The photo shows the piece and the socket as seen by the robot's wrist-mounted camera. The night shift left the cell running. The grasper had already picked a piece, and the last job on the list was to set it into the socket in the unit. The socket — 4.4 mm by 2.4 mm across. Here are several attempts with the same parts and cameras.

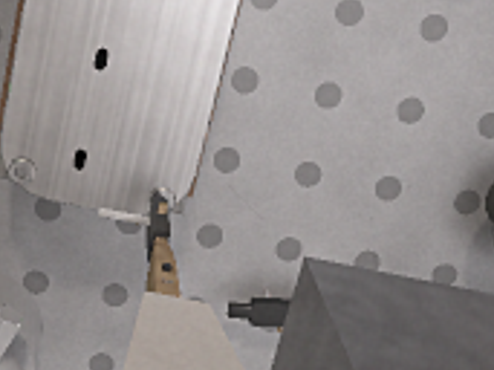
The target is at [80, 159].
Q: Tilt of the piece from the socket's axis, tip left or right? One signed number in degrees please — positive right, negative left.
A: 0
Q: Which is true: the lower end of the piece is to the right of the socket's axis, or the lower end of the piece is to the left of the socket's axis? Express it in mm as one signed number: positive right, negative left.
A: 15.4
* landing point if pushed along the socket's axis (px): [155, 192]

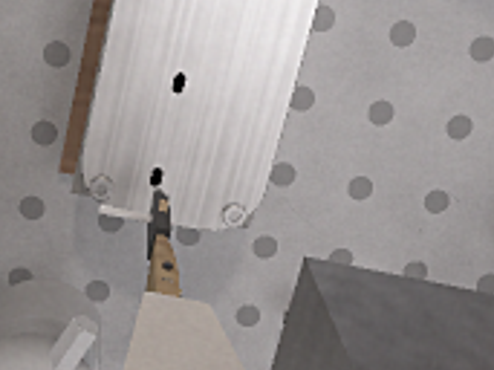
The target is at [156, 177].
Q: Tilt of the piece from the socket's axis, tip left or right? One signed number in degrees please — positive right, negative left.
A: 0
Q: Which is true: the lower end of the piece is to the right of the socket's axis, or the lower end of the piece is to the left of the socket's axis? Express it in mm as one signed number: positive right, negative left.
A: 0.0
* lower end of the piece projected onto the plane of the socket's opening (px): [156, 177]

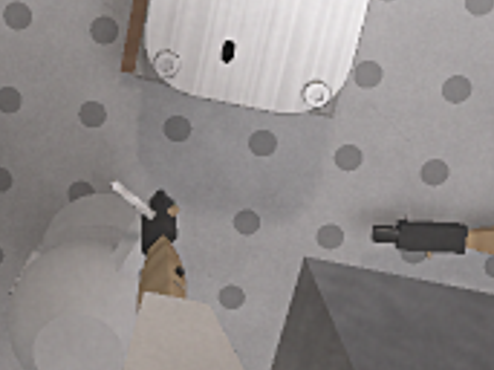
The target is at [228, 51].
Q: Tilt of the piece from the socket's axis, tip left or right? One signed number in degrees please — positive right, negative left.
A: -5
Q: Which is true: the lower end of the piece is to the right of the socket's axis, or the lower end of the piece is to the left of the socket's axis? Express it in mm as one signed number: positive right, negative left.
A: -11.6
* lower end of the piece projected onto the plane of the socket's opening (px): [157, 195]

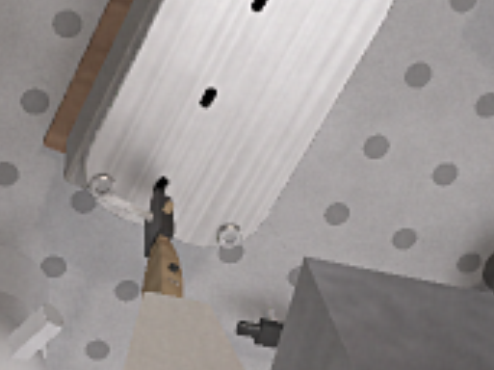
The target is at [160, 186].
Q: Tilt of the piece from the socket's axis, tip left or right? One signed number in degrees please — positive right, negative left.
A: 2
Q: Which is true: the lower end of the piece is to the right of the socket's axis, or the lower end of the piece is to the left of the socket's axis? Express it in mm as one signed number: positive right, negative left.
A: -1.0
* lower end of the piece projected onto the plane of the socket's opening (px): [156, 189]

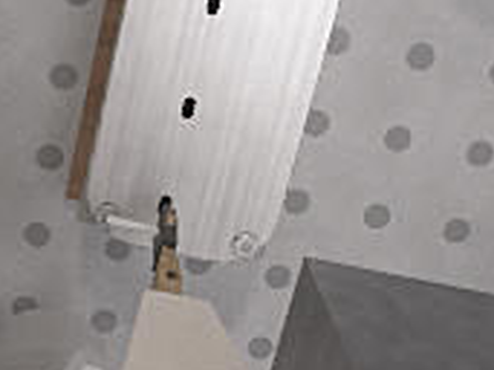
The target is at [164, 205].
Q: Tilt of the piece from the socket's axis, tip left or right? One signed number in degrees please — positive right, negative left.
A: 1
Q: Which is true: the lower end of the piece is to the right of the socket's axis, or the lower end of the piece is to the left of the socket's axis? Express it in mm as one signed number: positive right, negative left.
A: 0.1
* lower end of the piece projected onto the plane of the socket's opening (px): [165, 205]

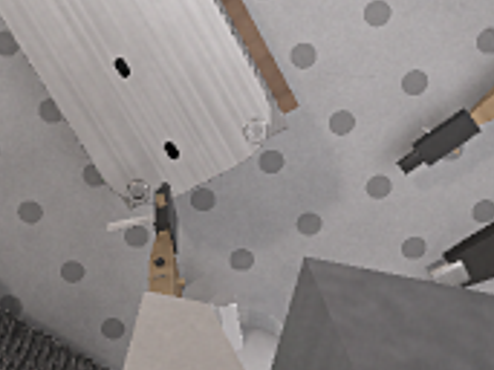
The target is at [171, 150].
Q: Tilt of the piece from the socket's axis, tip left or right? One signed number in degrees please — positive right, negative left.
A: 0
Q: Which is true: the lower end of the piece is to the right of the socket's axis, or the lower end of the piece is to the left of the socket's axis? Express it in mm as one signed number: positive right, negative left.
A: -1.1
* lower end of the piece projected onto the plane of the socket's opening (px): [166, 164]

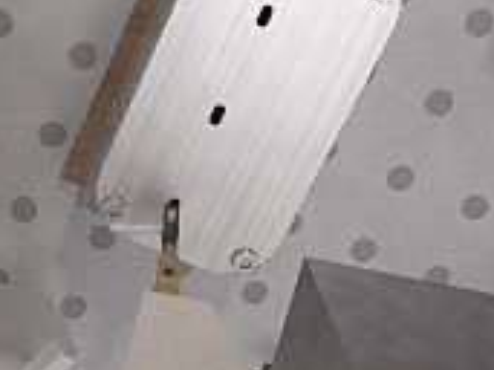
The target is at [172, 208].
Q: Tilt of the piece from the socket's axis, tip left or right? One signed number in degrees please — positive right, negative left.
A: 3
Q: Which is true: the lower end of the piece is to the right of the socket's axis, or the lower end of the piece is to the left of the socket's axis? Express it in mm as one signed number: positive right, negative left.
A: -0.2
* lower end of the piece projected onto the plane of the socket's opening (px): [171, 208]

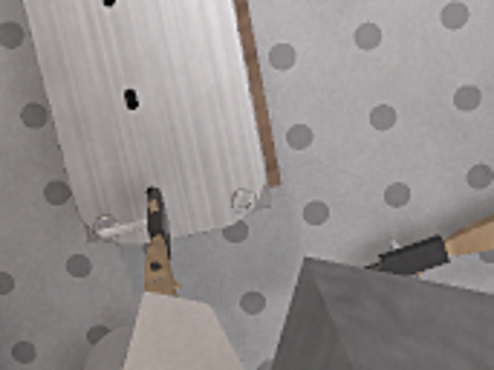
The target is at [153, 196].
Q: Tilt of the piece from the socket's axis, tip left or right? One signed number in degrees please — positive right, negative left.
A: -2
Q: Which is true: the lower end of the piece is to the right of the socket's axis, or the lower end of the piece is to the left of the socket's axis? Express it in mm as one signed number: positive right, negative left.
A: 0.8
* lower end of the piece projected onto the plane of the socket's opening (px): [157, 187]
